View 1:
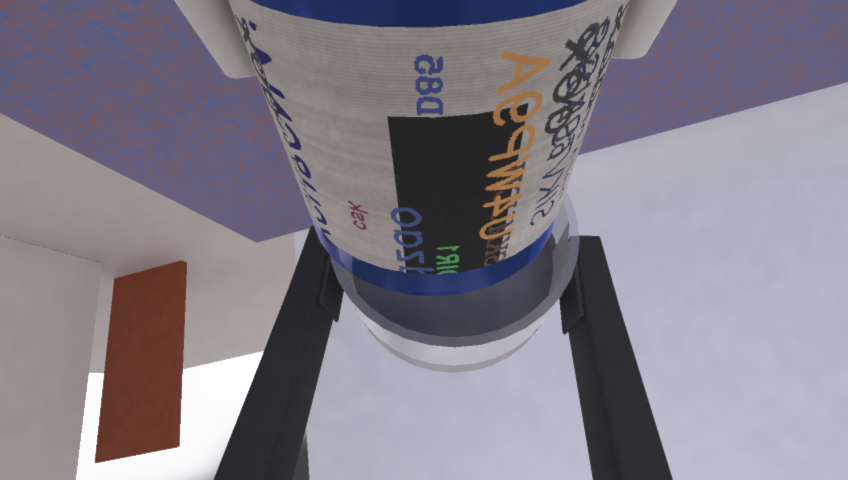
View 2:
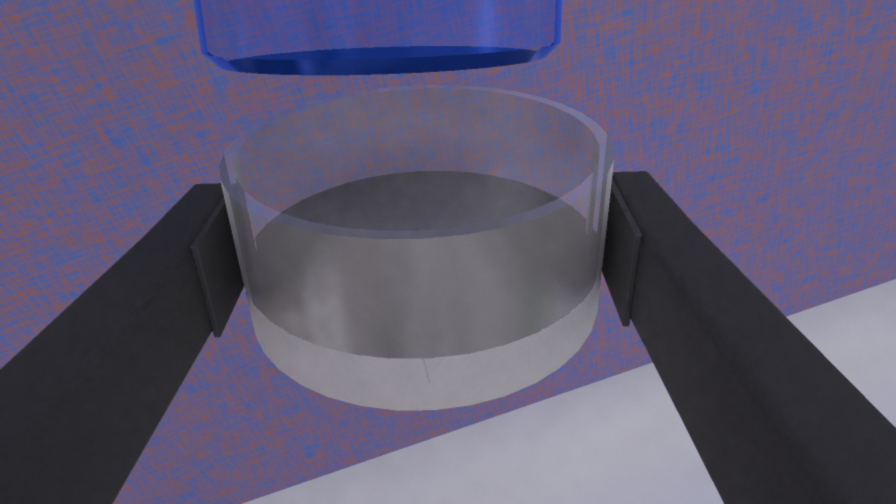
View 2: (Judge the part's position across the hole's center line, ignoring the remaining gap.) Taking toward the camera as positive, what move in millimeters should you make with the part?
-3 mm

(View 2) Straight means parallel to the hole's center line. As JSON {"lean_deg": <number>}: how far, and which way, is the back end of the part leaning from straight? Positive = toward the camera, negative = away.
{"lean_deg": -10}

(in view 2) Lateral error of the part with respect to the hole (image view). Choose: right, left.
Left

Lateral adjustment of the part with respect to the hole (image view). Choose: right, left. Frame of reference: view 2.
Right

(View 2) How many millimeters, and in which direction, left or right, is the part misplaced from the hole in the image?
4 mm, left
